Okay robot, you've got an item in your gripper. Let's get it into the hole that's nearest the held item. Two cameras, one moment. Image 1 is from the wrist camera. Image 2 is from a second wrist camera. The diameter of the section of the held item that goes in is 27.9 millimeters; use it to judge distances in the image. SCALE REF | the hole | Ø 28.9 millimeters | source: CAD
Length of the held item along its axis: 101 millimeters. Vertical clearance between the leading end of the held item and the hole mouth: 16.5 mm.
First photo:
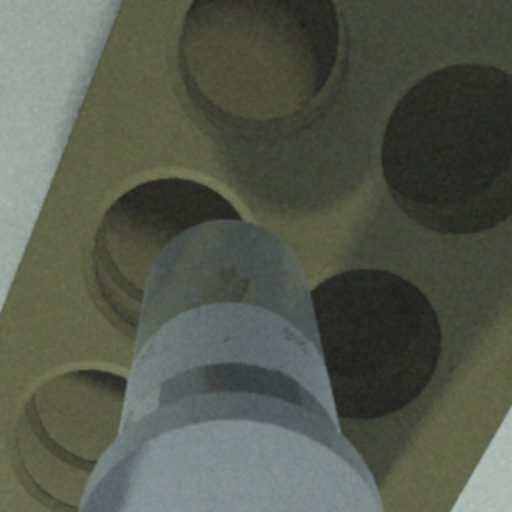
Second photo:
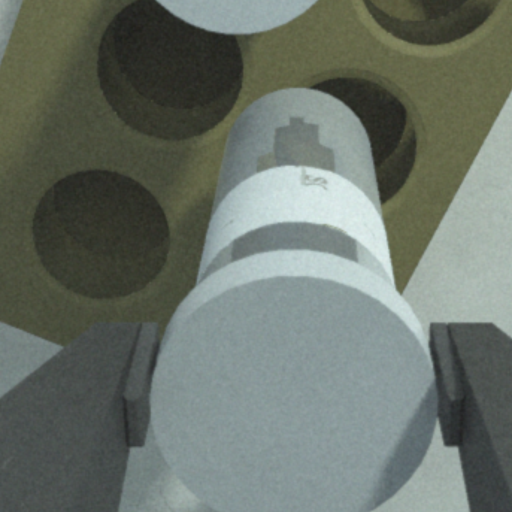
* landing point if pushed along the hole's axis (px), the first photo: [227, 276]
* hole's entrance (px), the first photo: [172, 261]
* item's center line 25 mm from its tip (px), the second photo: [297, 202]
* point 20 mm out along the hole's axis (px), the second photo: [349, 179]
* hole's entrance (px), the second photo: [345, 149]

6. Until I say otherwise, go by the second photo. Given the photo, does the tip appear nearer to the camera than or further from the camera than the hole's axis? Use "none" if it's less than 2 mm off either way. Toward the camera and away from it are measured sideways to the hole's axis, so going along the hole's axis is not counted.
nearer
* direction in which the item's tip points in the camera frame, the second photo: [0.01, -0.44, 0.90]
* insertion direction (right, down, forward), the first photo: [0.00, -0.45, 0.89]
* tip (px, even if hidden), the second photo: [297, 160]
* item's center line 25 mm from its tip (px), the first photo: [227, 346]

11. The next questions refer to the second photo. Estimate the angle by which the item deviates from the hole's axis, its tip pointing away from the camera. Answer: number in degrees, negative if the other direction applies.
0

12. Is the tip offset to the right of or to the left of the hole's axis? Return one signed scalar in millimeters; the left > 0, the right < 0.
+9.5

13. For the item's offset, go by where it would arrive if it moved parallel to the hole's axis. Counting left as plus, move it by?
-9.5 mm
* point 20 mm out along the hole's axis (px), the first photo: [168, 290]
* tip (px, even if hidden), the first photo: [227, 301]
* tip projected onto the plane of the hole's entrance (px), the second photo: [297, 136]
